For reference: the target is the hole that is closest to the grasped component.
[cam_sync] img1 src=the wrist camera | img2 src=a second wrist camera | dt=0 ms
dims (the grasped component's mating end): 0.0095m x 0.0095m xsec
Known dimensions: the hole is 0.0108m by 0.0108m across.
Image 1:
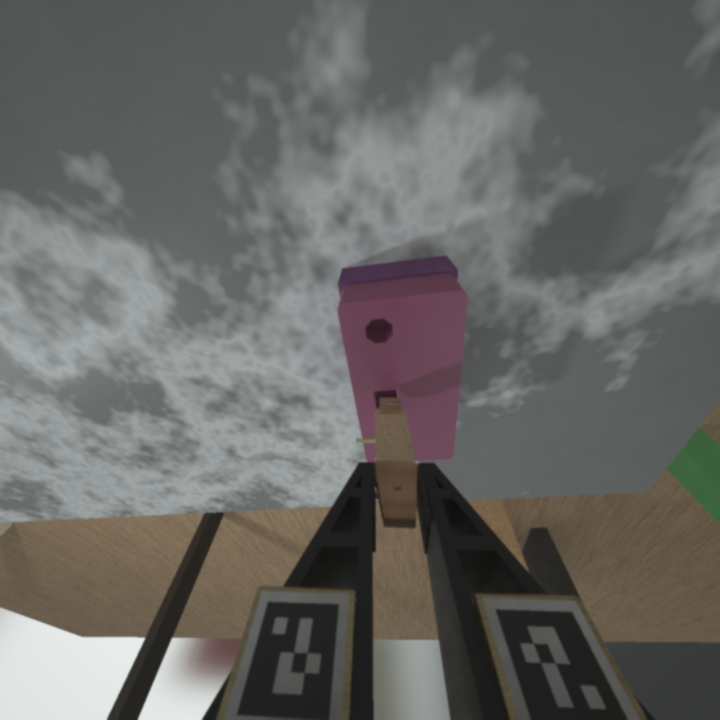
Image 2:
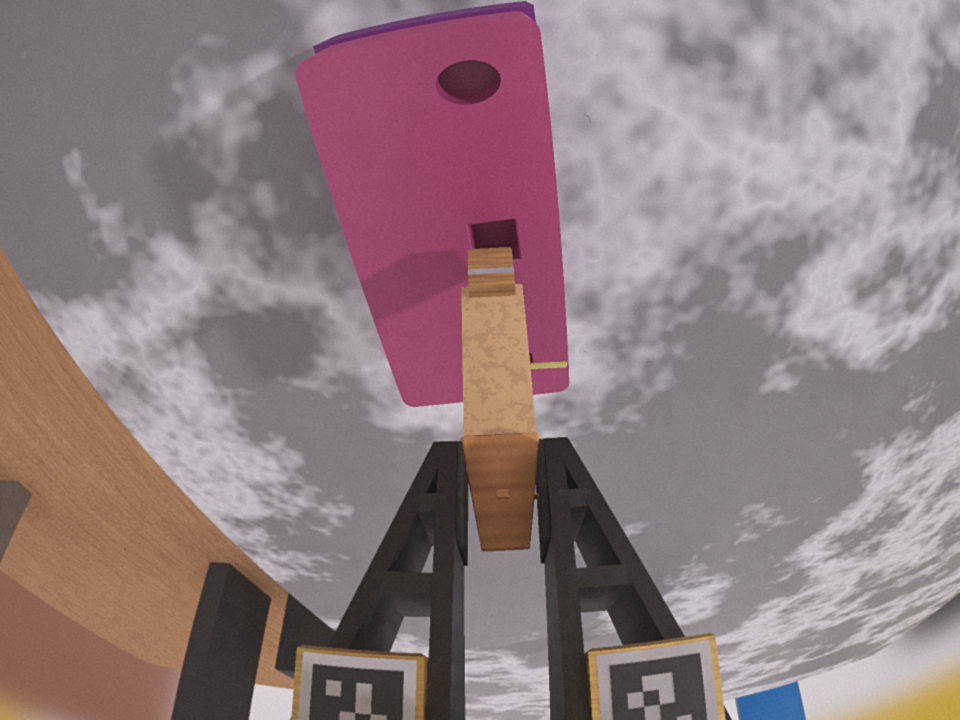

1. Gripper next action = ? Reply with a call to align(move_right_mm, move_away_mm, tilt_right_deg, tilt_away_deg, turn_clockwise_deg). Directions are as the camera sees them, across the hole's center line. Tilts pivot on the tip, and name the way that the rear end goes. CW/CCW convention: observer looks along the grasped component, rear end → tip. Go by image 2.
align(1.1, -1.4, -1, -17, -6)

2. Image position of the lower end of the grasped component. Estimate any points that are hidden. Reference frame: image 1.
(389, 406)

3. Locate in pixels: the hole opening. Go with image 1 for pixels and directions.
(386, 399)

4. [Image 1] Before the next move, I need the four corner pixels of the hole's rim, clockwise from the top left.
(374, 392), (397, 390), (398, 406), (376, 408)

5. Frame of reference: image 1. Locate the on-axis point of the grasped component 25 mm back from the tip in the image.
(392, 437)

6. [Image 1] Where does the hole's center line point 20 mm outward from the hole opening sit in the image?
(388, 432)

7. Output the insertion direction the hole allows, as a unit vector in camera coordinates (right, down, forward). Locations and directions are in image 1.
[0.03, -0.57, 0.82]

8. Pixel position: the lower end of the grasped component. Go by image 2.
(490, 261)

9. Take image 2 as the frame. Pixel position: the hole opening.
(494, 242)

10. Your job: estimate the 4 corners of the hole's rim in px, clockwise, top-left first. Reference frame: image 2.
(467, 225), (515, 219), (520, 259), (475, 265)

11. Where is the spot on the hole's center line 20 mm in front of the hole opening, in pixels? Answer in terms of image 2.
(496, 291)

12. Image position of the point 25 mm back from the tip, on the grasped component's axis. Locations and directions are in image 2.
(495, 357)

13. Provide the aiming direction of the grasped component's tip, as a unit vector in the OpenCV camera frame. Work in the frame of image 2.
[-0.03, -0.86, 0.51]

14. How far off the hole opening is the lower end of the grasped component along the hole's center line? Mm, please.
6.1 mm

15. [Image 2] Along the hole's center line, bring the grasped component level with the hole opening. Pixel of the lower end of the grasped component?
(489, 248)

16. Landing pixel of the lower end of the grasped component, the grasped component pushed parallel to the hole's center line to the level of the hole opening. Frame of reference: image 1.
(388, 397)

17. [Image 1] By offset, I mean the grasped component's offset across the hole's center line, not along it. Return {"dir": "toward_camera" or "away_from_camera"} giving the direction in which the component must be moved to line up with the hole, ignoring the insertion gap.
{"dir": "away_from_camera"}
